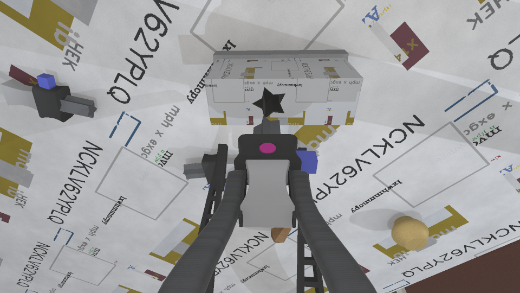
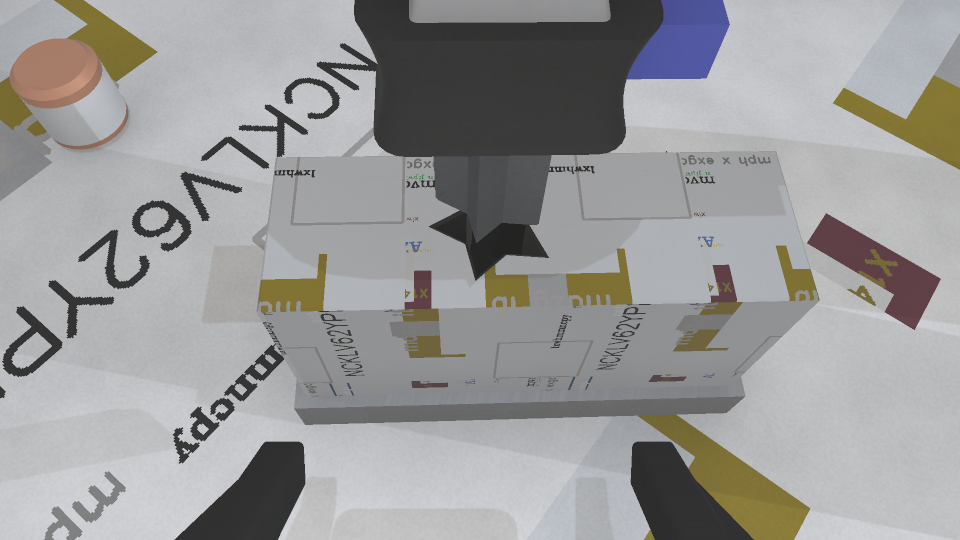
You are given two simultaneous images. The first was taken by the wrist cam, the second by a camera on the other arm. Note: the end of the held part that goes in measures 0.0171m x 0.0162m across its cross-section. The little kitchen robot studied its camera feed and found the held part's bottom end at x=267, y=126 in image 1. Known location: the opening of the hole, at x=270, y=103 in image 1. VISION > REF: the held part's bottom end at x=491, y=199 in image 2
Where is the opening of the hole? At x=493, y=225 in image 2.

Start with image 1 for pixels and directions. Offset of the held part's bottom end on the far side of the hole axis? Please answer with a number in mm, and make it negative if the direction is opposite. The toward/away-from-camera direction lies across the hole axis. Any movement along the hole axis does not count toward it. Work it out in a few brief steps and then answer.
Image 1: tip at x=267, y=126, hole at x=270, y=103
Image 2: tip at x=491, y=199, hole at x=493, y=225
Let g be the gap along the axis, d the offset away from image 1's camera, and s the offset to the right in image 1
s ≈ -1.6 mm
In image 1 it looks 14.6 mm out along the axis: 0.42 g + 0.91 d + 0.01 s = 14.6
In image 2 it looks 4.1 mm out along the axis: 0.53 g - 0.84 d + 0.1 s = 4.1
Solving: g = 19.3 mm, d = 7.1 mm
Answer: 7.1

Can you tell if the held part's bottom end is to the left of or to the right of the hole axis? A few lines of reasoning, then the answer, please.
Tip at x=267, y=126, hole at x=270, y=103
Gap along the axis ≈ 19.4 mm
Pushed straight in, it lands at x=267, y=112
Its miss has a component of 2.3 px to the left
Scale that way ≈ 1.45 px/mm
Offset = 2.3 / 1.45 = 1.6 mm
Answer: Left
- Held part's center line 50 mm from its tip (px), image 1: x=267, y=180
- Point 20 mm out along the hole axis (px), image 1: x=270, y=117
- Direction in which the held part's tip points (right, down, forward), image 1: [0.03, -0.57, 0.82]
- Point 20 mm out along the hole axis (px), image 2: x=498, y=161
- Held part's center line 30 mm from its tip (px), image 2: x=501, y=64
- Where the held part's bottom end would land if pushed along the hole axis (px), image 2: x=486, y=258
